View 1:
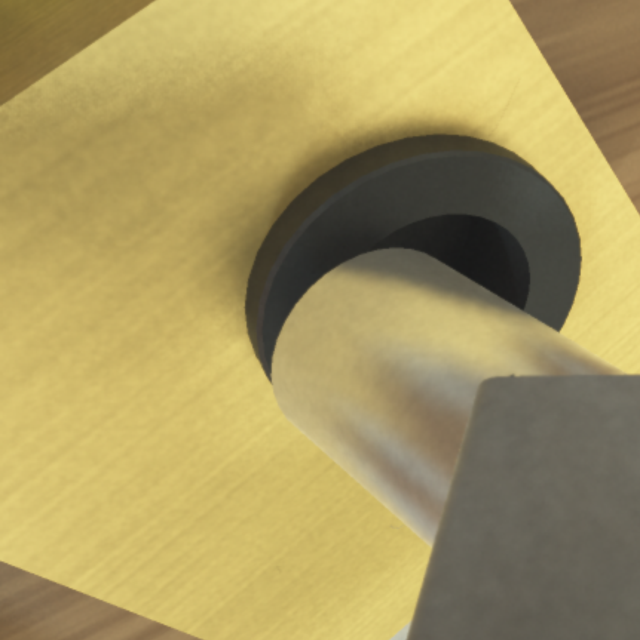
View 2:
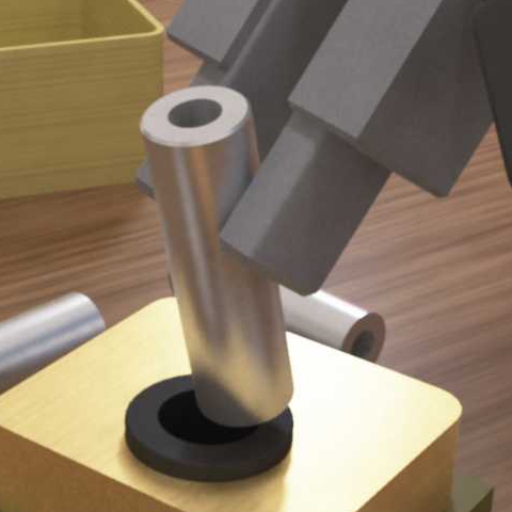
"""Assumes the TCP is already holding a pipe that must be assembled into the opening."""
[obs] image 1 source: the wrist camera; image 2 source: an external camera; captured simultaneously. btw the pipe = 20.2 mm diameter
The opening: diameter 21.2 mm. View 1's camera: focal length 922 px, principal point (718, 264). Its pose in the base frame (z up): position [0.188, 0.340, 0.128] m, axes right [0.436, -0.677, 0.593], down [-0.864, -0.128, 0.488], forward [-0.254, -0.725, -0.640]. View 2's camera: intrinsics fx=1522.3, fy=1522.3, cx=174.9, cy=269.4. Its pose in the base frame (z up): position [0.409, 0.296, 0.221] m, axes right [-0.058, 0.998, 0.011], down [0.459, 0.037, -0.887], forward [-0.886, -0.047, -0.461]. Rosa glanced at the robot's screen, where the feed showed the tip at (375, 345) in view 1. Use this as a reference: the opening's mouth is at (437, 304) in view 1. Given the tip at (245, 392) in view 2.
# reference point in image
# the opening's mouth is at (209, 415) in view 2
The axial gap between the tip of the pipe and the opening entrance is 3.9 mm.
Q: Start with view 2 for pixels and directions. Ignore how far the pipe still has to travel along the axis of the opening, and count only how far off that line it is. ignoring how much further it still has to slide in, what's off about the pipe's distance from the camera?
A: it's too far
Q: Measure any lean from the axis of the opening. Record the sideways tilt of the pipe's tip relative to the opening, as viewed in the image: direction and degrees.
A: Right, 9.6°
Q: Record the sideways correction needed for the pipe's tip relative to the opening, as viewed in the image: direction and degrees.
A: Left, 9.6°
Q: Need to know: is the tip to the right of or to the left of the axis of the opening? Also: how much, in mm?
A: right, 7.2 mm
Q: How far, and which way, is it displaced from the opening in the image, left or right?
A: 7.2 mm right
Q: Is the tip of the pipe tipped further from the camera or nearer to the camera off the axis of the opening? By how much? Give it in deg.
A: further, 9.2°
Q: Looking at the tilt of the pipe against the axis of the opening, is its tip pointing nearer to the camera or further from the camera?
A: further
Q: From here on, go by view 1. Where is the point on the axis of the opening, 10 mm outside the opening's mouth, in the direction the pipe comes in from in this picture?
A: (478, 357)
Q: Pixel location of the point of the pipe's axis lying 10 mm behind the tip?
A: (436, 390)
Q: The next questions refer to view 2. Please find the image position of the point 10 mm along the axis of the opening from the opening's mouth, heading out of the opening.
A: (210, 374)
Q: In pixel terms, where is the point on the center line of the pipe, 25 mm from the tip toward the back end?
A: (228, 296)
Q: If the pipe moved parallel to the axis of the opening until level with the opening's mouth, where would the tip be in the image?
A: (245, 409)
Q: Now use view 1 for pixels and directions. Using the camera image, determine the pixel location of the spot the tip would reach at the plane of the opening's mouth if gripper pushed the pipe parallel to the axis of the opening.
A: (361, 324)
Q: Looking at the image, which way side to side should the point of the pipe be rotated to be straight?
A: Right
